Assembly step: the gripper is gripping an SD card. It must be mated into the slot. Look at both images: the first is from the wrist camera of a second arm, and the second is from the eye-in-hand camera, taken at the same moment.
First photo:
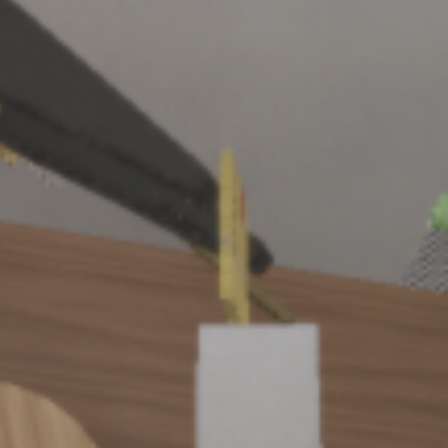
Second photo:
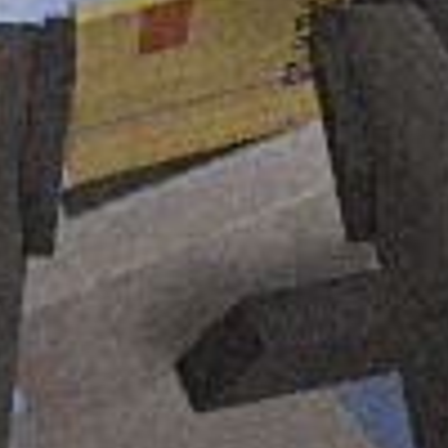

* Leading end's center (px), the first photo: (235, 321)
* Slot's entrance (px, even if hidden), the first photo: (251, 367)
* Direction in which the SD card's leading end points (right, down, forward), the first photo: [-0.01, 0.96, -0.29]
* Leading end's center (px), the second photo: (191, 143)
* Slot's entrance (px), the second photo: (178, 155)
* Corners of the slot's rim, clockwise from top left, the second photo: (55, 189), (285, 97), (297, 122), (67, 215)
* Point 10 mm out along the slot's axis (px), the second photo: (179, 114)
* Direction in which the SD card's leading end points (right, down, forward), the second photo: [-0.08, 0.45, 0.89]
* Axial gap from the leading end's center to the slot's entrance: 0.0099 m
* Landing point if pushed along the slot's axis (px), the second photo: (189, 183)
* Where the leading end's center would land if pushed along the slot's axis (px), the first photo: (235, 367)

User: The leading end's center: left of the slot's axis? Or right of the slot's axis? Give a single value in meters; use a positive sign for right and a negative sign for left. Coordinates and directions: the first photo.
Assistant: -0.0032

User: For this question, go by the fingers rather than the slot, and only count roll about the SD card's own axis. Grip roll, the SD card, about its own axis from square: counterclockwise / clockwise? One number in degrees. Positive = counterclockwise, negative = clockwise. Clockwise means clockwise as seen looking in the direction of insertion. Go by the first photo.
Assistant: 15

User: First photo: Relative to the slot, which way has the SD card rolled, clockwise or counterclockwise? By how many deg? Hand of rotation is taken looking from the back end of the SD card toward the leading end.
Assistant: 7° clockwise

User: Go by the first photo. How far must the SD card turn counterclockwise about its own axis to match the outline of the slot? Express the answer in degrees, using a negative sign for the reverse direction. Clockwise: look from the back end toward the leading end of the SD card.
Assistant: 7

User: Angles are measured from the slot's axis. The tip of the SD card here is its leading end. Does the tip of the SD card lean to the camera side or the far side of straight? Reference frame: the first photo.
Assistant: It leans to the far side, by 3°.

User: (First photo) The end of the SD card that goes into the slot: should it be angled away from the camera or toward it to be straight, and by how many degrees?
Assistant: Toward the camera, 3°
